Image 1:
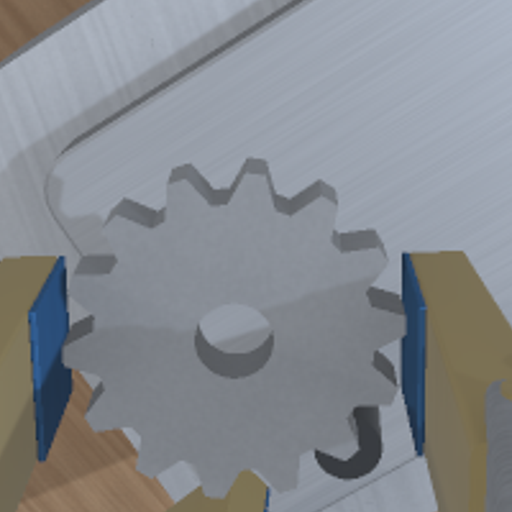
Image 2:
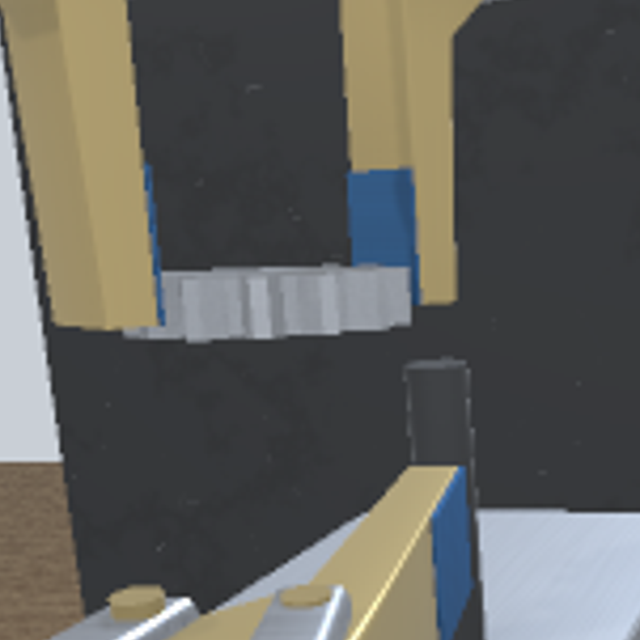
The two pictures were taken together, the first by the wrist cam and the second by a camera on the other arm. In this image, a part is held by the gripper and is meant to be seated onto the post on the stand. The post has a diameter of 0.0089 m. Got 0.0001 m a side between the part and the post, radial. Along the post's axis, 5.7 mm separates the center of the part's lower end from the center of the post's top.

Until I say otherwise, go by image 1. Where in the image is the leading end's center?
(236, 318)
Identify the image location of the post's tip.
(348, 448)
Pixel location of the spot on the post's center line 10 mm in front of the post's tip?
(349, 484)
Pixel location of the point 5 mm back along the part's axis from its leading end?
(235, 332)
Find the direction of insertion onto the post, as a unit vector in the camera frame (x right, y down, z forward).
[0.02, -0.29, 0.96]
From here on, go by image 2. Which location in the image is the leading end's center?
(273, 327)
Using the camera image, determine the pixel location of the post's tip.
(435, 363)
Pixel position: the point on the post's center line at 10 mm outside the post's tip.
(430, 294)
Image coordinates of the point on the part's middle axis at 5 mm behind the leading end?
(270, 292)
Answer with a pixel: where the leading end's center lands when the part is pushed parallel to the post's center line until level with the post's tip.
(277, 365)
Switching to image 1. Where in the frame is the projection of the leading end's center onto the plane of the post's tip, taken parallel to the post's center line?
(239, 302)
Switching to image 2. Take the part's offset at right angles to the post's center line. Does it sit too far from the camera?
Yes.
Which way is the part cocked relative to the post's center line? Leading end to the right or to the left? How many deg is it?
left, 1 deg
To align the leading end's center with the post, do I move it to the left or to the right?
right
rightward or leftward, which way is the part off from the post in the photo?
leftward
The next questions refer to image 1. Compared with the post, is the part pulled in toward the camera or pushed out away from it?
Pulled in
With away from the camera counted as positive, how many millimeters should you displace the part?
19 mm
